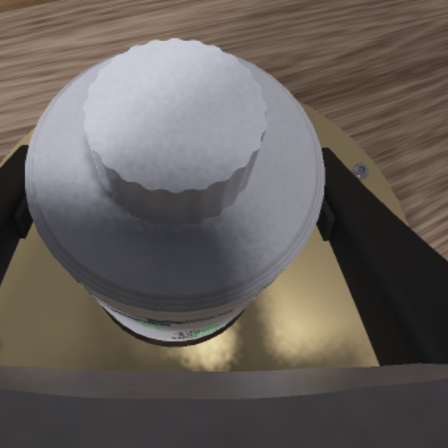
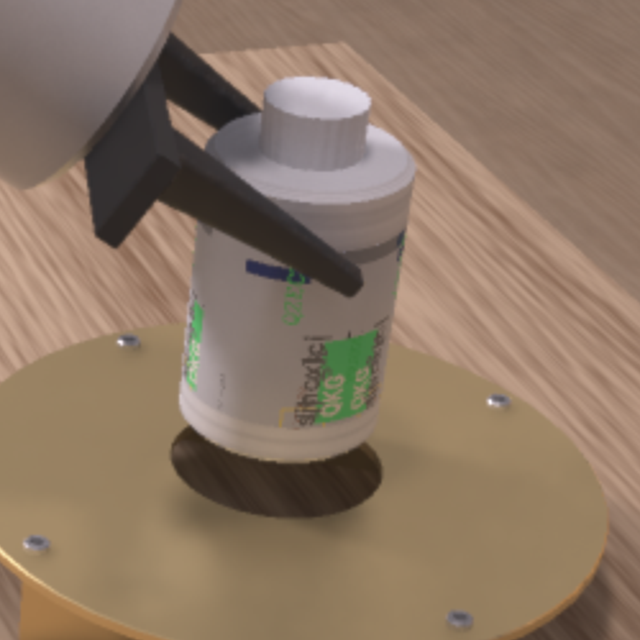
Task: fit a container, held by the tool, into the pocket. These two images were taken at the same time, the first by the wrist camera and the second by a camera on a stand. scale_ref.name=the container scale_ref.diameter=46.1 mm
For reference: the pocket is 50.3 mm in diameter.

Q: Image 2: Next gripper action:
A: It's lined up and straight, so guide it straight in.

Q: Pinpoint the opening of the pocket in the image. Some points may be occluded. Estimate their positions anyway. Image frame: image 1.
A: (174, 267)

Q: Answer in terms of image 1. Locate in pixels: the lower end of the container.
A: (174, 261)

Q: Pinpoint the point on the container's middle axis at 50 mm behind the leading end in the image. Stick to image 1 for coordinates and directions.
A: (174, 195)

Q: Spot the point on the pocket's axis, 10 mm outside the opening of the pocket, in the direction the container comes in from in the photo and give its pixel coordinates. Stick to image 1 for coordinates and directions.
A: (174, 260)

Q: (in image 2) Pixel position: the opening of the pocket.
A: (276, 461)

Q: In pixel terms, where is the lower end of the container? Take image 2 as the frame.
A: (277, 415)

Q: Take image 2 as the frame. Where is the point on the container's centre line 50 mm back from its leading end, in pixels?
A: (301, 219)

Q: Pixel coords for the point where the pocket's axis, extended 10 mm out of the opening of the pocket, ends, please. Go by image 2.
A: (281, 424)

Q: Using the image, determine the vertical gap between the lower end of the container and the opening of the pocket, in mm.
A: 12.5 mm

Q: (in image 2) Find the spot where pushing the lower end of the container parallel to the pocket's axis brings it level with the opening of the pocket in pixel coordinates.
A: (271, 461)

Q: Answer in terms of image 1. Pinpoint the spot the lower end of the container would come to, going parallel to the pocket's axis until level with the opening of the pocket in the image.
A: (174, 271)
